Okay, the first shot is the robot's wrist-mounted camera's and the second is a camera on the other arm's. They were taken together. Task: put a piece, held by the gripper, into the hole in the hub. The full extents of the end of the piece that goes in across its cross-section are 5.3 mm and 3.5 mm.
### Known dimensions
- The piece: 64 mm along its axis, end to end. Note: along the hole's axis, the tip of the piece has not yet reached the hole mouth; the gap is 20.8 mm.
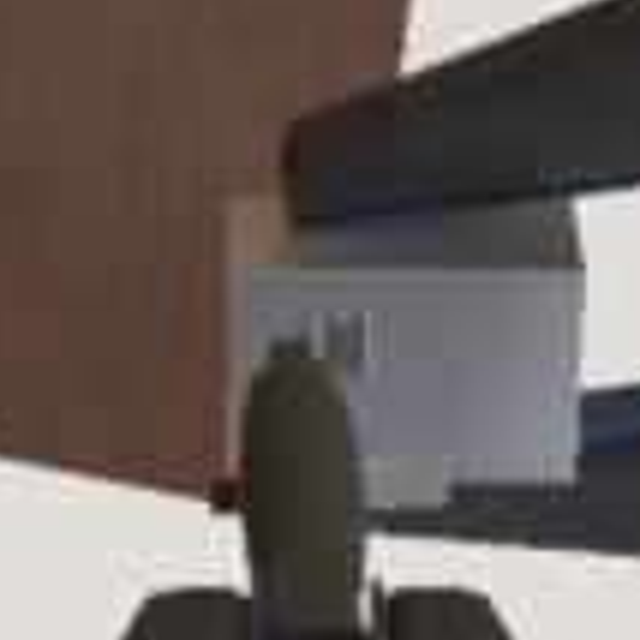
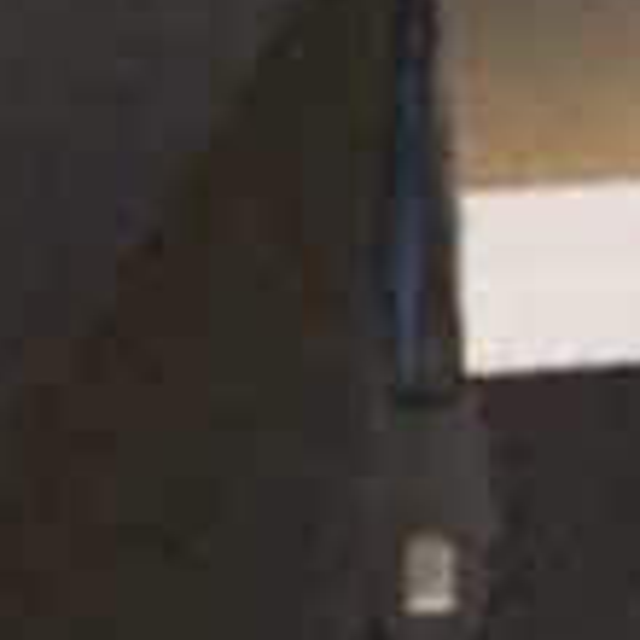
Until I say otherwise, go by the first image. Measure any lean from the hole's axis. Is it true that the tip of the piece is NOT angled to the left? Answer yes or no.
no
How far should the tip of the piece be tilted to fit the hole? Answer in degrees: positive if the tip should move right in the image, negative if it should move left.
+2°
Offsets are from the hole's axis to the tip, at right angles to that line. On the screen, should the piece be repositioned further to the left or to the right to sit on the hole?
It should be repositioned further to the right.
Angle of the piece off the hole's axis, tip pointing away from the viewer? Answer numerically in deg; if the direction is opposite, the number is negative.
0
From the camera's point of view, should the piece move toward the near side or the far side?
Toward the far side.
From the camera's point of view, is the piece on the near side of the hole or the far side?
The near side.
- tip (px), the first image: (290, 363)
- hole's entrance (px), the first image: (341, 347)
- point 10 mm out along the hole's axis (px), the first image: (343, 400)
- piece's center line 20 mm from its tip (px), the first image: (300, 485)
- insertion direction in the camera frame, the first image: [-0.02, -0.58, 0.81]
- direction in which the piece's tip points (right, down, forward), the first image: [-0.05, -0.58, 0.81]
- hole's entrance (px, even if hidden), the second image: (542, 152)
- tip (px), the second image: (419, 323)
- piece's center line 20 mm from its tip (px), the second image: (426, 500)
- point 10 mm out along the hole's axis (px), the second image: (542, 253)
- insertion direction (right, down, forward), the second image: [0.01, -0.78, -0.63]
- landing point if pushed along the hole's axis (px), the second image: (411, 121)
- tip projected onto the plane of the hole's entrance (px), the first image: (290, 253)
